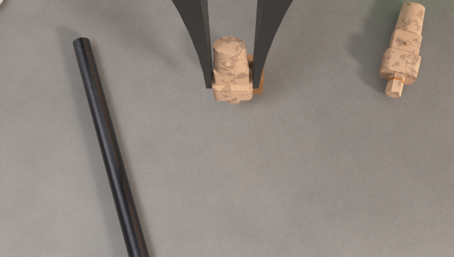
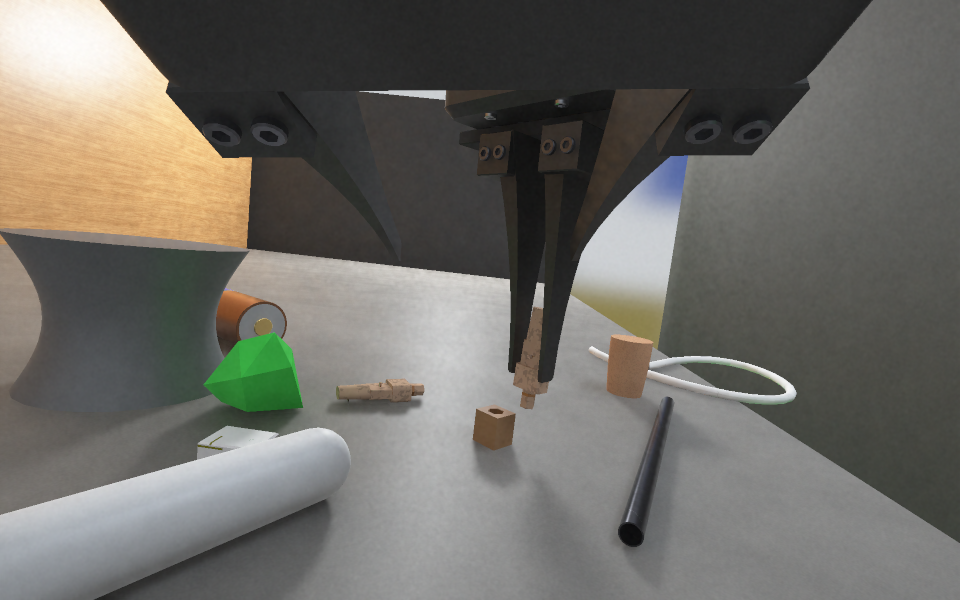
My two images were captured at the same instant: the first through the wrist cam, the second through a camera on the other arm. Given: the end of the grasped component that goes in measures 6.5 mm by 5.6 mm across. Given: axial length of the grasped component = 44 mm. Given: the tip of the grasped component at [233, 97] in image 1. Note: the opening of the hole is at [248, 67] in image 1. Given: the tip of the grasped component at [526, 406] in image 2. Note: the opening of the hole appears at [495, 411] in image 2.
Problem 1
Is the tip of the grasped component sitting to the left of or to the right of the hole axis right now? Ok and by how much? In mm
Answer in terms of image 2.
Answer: 13 mm right
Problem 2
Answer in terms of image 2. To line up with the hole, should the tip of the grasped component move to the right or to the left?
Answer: left
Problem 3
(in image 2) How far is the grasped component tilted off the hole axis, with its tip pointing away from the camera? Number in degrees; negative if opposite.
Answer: -0.4
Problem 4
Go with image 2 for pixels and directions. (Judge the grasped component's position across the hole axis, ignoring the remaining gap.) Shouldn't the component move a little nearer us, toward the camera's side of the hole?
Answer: Yes
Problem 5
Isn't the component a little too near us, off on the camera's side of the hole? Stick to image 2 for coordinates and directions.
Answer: No
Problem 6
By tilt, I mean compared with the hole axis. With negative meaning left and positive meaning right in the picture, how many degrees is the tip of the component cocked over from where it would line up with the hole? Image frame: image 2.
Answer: -2.1°
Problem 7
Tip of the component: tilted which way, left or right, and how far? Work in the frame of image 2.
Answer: 2.1° to the left
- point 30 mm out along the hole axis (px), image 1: [250, 28]
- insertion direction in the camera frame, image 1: [0.02, 0.32, 0.95]
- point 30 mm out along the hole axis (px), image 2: [504, 341]
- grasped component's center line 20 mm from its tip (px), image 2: [534, 362]
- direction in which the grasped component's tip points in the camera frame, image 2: [-0.15, 0.98, 0.10]
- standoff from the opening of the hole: 1 mm
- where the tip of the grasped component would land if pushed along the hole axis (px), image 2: [526, 410]
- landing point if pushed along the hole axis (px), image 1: [233, 98]
